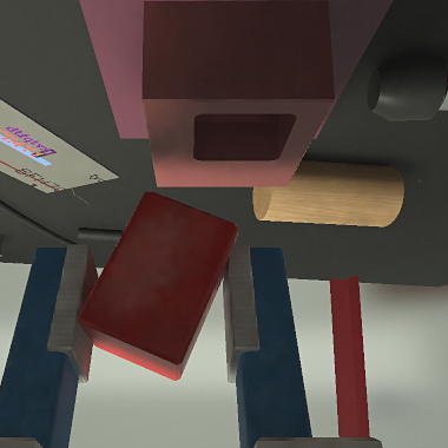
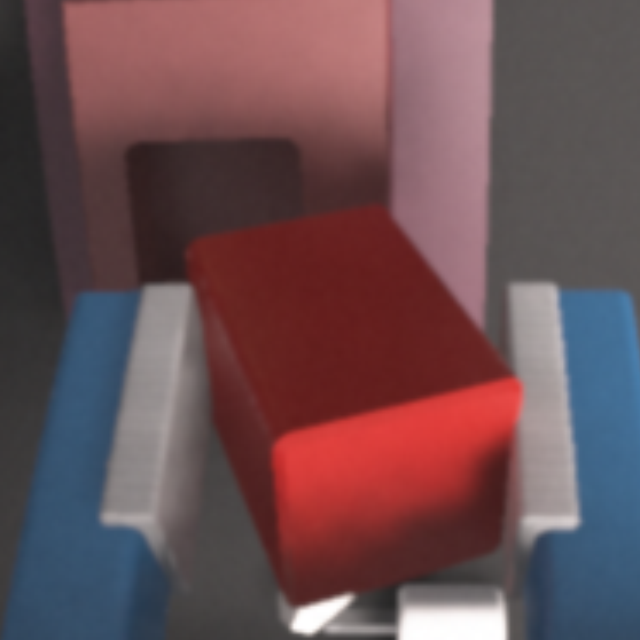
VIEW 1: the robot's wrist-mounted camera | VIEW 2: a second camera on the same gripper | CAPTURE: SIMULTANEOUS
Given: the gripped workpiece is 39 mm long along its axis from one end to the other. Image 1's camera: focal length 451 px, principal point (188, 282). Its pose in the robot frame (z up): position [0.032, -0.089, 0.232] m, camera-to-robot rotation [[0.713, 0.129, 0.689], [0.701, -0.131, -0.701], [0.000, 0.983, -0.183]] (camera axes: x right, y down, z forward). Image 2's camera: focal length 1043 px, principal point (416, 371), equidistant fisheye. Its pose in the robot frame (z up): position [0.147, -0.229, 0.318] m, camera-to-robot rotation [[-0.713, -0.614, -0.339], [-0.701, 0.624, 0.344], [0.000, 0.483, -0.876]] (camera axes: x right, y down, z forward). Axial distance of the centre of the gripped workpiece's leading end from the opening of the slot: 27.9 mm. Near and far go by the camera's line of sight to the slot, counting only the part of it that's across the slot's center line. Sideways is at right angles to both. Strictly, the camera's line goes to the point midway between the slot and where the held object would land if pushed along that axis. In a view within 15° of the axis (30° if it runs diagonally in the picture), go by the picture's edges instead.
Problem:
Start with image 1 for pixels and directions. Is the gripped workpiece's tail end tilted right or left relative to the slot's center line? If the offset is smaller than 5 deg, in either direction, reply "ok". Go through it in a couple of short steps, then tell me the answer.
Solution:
Leading end at (190, 229)
30 mm back along its center line: (145, 323)
If it were straight, that would be at (190, 336)
The difference has a component of 42.5 px left
At about 3.76 px/mm, that's 42.5 / 3.76 = 11.3 mm
Its tail end leans asin(11.3 / 30) = 22° that way, so its leading end points right
Final answer: left
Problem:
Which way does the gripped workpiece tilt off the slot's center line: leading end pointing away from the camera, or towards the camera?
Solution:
away
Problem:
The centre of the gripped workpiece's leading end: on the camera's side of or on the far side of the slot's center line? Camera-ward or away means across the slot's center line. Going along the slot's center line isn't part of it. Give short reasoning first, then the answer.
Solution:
Image 1: leading end at (190, 229), slot at (240, 139)
Image 2: leading end at (291, 304), slot at (216, 224)
Let g be the gap along the axis, d the offset away from image 1's camera, and s the offset to the right in image 1
s ≈ -14.7 mm
In image 1 it looks 23.3 mm out along the axis: 0.88 g + 0.47 d + 0.03 s = 23.3
In image 2 it looks 5.2 mm out along the axis: 0.4 g - 0.78 d + 0.49 s = 5.2
Solving: g = 27.8 mm, d = -1.6 mm
Final answer: camera's side
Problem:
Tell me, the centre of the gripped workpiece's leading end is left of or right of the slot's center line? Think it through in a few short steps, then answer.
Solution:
Leading end at (190, 229), slot at (240, 139)
Gap along the axis ≈ 27.9 mm
Pushed straight in, it lands at (190, 138)
Its miss has a component of 50.1 px left
Scale that way ≈ 3.4 px/mm
Offset = 50.1 / 3.4 = 14.7 mm
Final answer: left
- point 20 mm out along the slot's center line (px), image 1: (242, 204)
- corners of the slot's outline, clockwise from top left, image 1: (194, 113), (298, 113), (278, 160), (193, 160)
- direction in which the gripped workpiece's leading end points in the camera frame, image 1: [0.39, -0.86, 0.34]
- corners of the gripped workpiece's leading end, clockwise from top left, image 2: (190, 242), (380, 205), (378, 358), (208, 397)
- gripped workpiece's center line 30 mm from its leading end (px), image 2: (373, 452)
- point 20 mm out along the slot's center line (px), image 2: (191, 275)
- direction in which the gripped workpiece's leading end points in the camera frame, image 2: [-0.39, -0.59, 0.71]
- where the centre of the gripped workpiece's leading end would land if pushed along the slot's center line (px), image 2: (310, 228)
